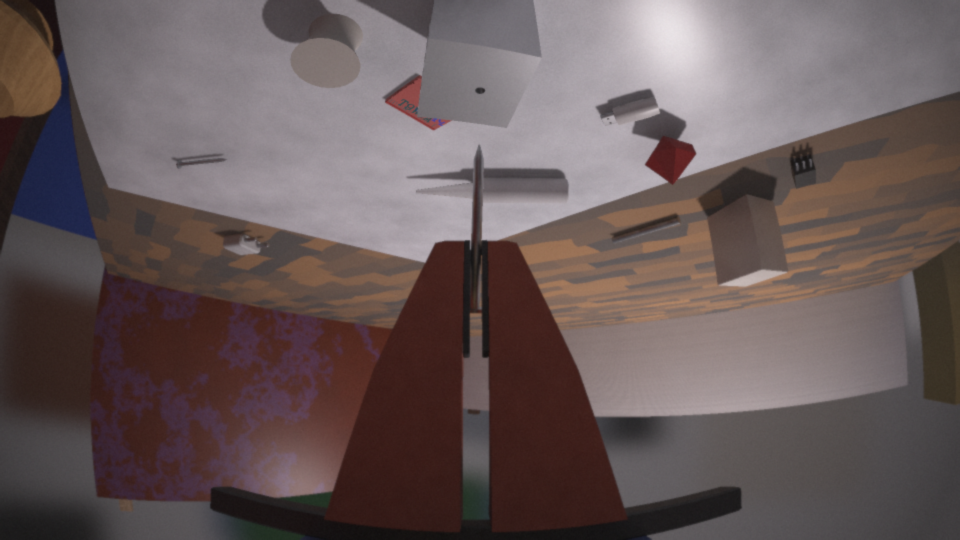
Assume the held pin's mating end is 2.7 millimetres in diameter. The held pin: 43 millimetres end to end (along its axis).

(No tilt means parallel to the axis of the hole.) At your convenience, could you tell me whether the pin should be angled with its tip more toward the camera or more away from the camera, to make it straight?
Away
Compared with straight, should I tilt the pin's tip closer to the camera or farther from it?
Farther from the camera.
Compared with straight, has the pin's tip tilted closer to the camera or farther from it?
Closer to the camera.
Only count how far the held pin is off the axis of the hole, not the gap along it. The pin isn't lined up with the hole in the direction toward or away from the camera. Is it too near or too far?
Too near
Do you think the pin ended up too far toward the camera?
Yes
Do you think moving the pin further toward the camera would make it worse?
Yes
